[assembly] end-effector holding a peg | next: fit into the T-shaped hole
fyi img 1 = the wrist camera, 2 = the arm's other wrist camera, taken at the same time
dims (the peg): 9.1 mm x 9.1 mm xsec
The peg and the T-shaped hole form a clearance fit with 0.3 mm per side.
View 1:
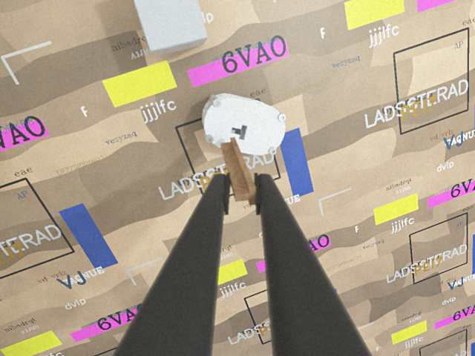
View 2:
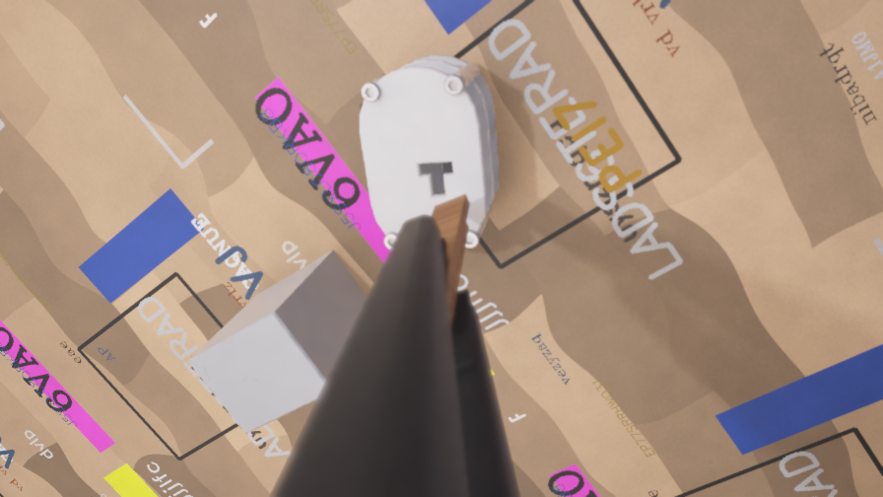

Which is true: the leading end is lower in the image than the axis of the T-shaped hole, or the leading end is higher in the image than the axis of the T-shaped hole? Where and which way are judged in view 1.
lower
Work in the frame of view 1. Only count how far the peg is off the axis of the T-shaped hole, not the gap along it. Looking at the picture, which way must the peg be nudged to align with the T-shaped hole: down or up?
Up
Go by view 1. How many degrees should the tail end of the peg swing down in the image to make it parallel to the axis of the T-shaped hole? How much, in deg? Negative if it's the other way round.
-7
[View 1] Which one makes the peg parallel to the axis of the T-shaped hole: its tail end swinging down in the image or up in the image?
up
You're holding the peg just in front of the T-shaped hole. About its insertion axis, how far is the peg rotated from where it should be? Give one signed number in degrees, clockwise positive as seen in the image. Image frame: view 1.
-18°
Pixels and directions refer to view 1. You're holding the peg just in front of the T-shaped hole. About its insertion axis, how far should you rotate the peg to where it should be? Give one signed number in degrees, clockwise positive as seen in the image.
+18°
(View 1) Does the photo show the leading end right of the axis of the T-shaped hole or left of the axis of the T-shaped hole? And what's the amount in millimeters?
left, 8.5 mm
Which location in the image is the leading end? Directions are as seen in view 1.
(228,144)
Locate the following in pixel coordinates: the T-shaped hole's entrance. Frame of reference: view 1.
(238,132)
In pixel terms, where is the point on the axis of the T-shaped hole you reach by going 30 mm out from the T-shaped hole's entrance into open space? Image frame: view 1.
(247,143)
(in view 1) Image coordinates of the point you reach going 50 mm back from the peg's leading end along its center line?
(241,183)
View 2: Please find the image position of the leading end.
(456,214)
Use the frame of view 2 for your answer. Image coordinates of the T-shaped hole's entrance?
(436,179)
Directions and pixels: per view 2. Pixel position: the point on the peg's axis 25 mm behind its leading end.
(448,247)
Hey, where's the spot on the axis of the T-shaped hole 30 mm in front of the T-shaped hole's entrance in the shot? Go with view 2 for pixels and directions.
(409,214)
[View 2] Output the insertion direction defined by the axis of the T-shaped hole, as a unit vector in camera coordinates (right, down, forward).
[0.21, -0.37, 0.90]
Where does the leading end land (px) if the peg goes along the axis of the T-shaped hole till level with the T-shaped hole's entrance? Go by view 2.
(463,202)
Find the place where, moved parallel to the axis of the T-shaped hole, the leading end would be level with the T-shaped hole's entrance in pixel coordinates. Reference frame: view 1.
(225,140)
